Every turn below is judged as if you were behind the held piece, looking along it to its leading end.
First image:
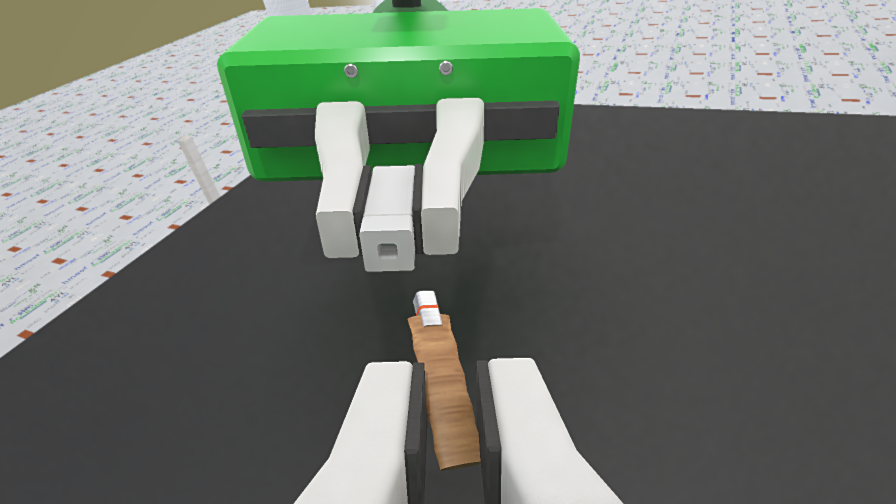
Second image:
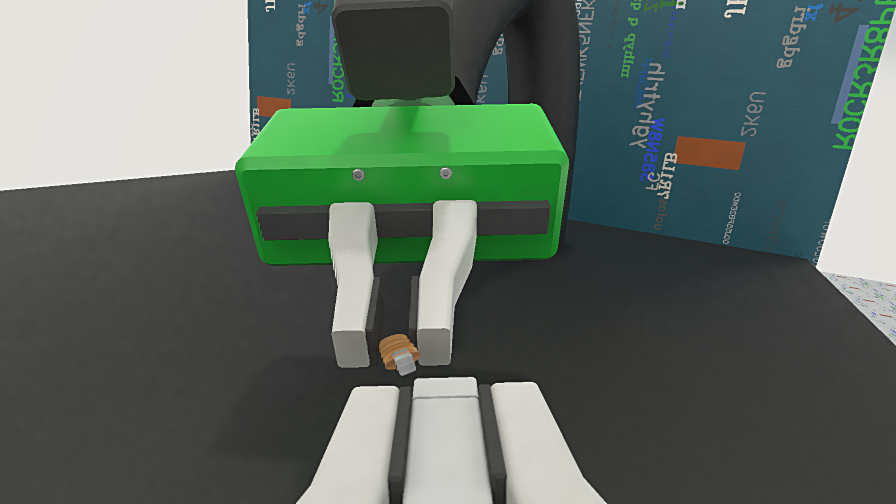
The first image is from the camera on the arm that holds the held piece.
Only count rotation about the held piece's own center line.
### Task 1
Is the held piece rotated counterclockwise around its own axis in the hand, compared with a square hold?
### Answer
No

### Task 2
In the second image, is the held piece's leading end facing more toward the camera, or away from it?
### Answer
Toward
